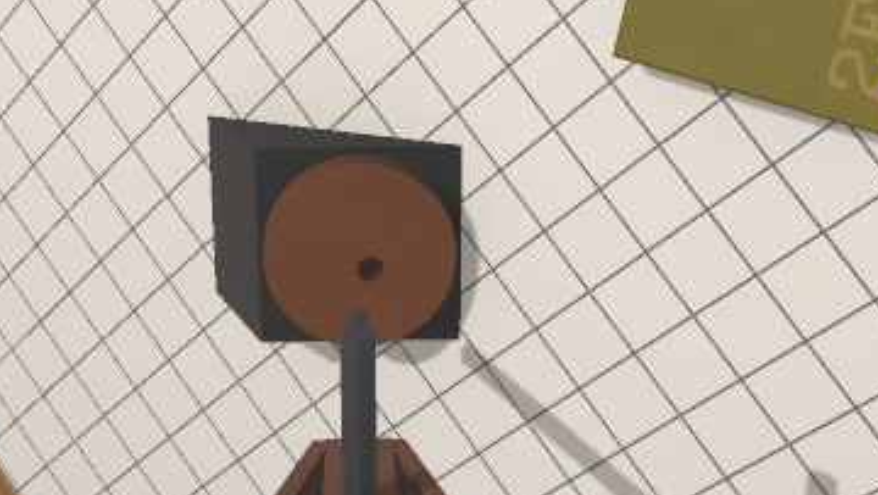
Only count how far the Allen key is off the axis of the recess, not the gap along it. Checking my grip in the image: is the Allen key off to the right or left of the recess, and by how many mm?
Left, 3 mm
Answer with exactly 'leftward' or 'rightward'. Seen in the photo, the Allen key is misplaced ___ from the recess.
leftward
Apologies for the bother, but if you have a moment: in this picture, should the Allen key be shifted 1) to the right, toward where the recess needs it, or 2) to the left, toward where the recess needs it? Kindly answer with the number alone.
1
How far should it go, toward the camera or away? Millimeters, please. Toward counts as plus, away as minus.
+3 mm
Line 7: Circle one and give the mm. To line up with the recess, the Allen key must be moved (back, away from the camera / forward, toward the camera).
Forward, toward the camera, 3 mm
